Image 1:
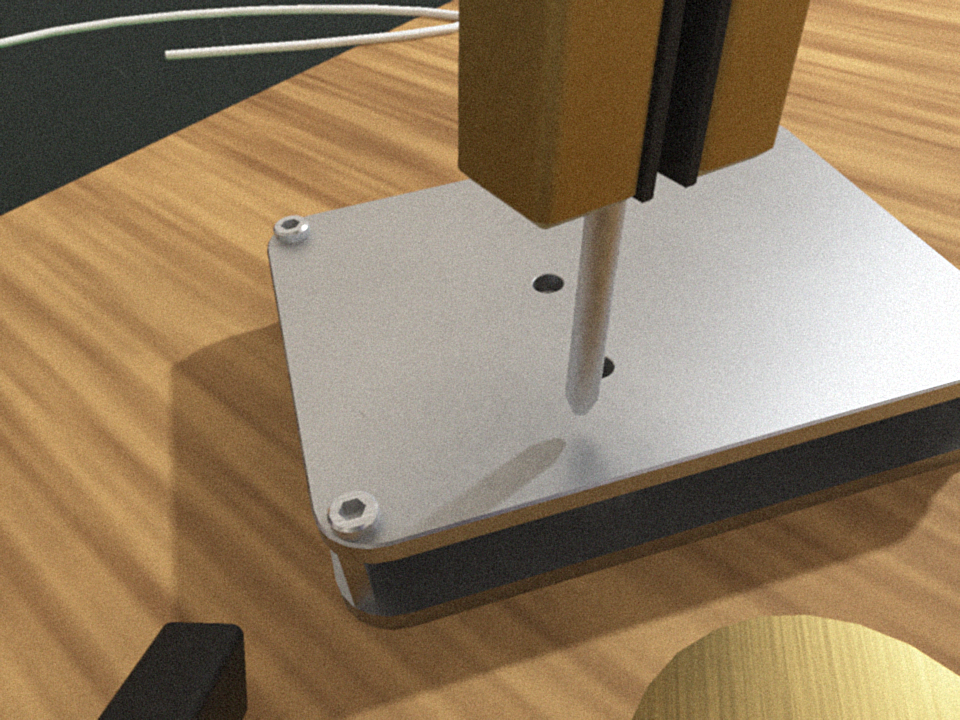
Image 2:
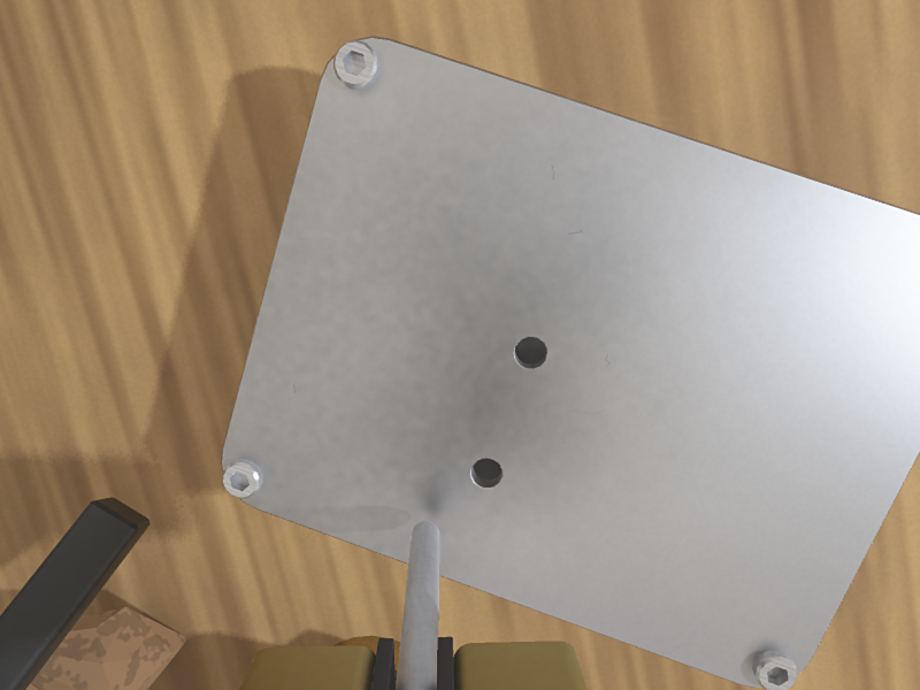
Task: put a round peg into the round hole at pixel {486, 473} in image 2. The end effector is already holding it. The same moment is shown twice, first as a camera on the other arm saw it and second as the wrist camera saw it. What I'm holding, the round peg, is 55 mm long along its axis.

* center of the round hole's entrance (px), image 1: [596, 366]
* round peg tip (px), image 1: [580, 409]
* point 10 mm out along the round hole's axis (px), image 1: [596, 316]
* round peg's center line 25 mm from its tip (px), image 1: [599, 257]
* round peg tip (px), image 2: [426, 526]
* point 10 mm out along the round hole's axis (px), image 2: [483, 498]
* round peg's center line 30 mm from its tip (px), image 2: [419, 643]
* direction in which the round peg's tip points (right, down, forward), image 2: [-0.03, -0.18, 0.98]
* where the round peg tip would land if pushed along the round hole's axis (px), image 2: [429, 516]
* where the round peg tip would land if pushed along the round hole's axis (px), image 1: [580, 427]
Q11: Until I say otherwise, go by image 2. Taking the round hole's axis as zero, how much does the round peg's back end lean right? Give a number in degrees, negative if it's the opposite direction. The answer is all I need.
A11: +7
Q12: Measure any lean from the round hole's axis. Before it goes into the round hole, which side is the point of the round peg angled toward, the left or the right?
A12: It's angled toward the left.
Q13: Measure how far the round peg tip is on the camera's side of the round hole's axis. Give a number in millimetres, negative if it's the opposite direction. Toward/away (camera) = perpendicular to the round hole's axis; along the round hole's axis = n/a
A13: -10
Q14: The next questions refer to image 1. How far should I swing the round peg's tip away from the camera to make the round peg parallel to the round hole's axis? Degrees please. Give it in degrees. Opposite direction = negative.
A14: +4
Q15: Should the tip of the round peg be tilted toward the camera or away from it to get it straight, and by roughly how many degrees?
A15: Away from the camera, 4°
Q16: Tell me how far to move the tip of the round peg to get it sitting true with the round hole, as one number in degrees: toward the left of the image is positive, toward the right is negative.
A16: -6°
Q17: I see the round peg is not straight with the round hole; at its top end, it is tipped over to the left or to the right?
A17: It is tipped to the right.
